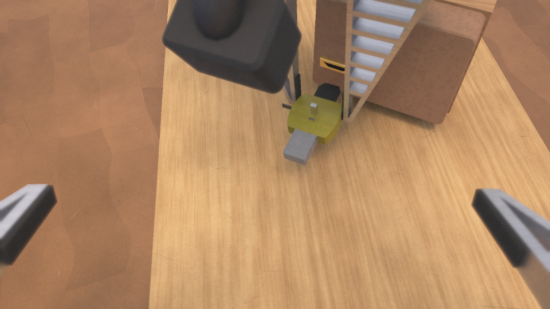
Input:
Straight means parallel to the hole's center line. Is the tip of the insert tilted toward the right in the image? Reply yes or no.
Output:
no
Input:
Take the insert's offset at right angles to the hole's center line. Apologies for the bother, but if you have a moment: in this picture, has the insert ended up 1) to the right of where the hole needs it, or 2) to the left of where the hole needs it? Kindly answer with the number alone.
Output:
1
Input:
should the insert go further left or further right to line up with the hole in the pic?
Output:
further left
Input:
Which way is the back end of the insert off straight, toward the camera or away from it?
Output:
Away from the camera, by 7°.
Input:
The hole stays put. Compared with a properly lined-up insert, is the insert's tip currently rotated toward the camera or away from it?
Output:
The tip is rotated 7° toward the camera.
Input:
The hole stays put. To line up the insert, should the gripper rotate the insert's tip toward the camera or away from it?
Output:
Rotate the tip 7° away from the camera.
